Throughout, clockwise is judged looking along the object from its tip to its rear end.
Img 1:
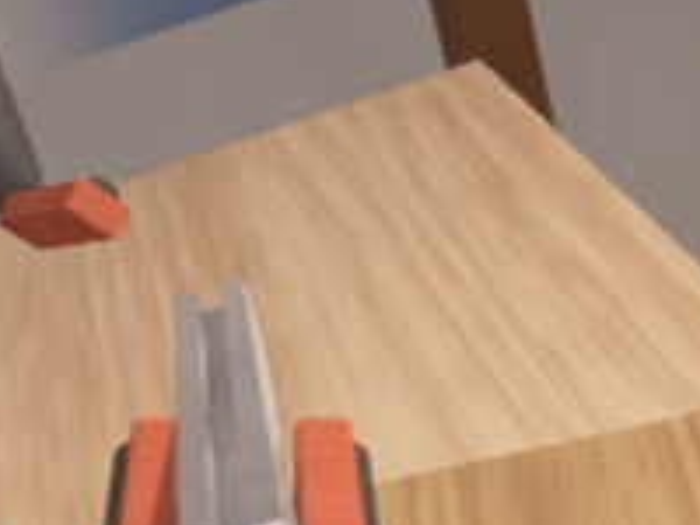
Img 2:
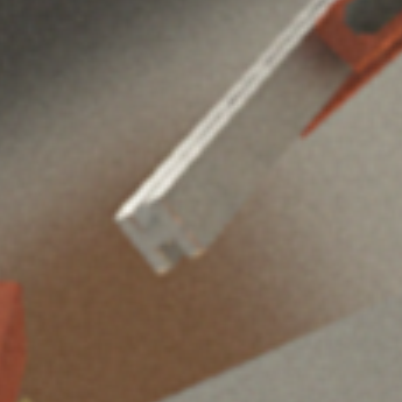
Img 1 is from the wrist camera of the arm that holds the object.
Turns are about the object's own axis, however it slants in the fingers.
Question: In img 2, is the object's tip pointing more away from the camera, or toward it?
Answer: toward

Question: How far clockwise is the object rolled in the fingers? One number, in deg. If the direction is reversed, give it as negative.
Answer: 17
